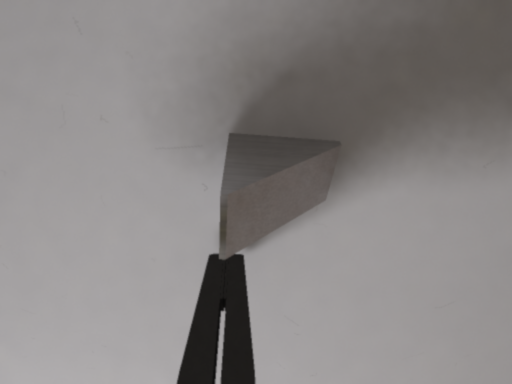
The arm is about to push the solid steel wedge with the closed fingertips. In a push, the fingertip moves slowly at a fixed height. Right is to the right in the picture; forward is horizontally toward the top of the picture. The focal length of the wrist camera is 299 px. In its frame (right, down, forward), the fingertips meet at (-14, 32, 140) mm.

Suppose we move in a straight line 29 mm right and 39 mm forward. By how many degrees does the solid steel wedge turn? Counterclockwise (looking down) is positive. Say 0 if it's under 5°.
24

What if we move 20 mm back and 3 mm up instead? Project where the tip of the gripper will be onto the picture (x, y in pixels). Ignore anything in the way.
(229, 290)
